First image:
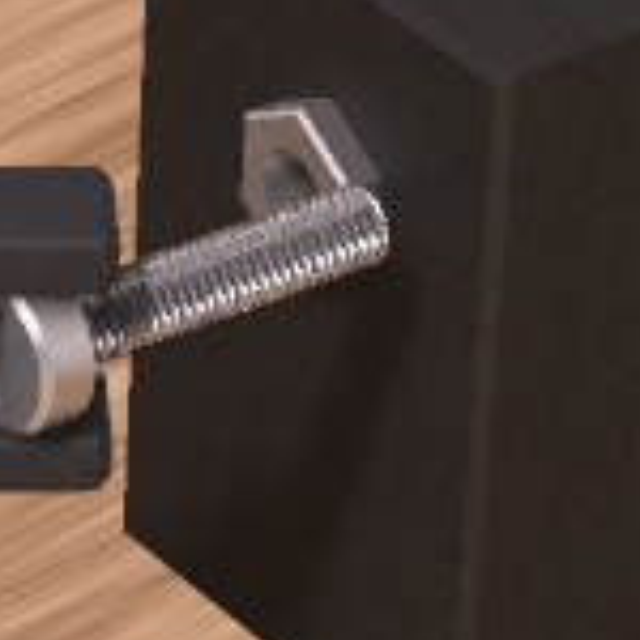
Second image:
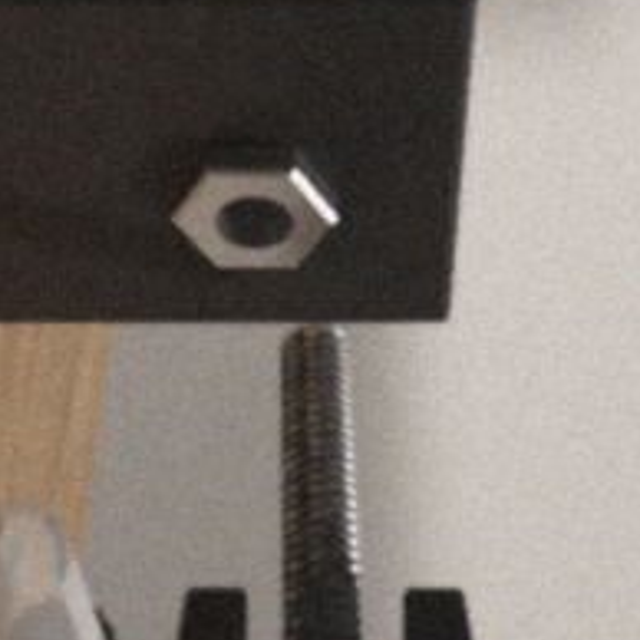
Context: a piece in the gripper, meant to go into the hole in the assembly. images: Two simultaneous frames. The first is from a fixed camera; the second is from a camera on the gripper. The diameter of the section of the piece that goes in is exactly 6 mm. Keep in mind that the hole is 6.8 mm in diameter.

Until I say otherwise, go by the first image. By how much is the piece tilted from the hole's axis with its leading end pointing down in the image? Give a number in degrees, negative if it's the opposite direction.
0

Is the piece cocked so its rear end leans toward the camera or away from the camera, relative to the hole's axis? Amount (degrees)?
toward, 3 deg

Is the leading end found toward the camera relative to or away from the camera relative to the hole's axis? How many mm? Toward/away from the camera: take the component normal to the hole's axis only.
toward, 12.3 mm

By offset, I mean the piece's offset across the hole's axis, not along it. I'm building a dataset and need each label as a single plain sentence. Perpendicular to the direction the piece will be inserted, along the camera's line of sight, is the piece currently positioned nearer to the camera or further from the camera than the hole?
It is positioned nearer to the camera.
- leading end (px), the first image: x=363, y=223
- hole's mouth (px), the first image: x=292, y=194
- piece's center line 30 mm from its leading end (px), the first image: x=19, y=348
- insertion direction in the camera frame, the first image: [0.83, -0.31, 0.47]
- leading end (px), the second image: x=313, y=342
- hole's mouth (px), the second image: x=254, y=223
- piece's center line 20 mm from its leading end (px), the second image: x=320, y=585
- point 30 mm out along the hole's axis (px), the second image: x=231, y=599
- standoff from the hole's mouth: 3.1 mm
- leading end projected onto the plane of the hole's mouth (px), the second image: x=313, y=311
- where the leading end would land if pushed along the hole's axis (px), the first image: x=399, y=209
